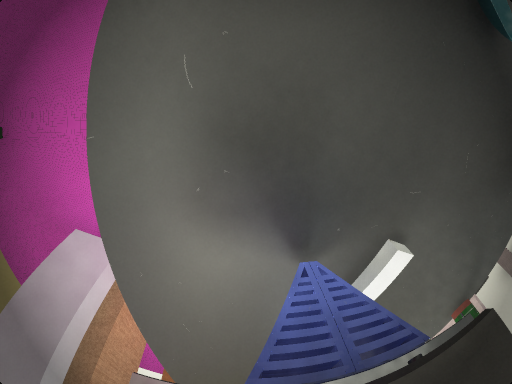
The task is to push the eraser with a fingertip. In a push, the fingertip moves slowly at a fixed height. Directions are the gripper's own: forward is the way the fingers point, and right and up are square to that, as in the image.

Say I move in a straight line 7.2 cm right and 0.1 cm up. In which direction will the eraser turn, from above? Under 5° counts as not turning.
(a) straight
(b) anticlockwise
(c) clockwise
c
